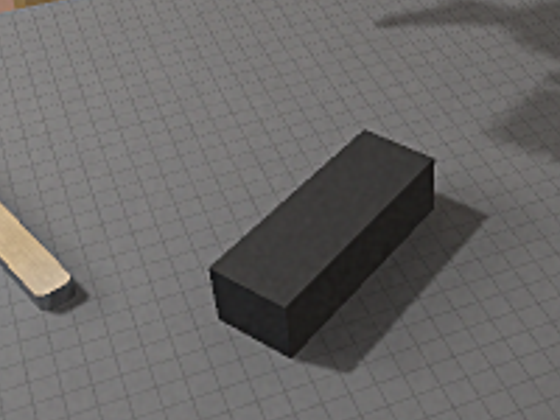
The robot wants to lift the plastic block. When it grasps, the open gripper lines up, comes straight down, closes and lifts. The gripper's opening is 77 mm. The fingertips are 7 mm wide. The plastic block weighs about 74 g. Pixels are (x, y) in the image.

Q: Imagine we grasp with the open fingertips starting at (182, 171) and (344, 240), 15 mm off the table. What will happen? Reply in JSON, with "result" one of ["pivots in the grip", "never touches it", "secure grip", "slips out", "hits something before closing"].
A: {"result": "hits something before closing"}
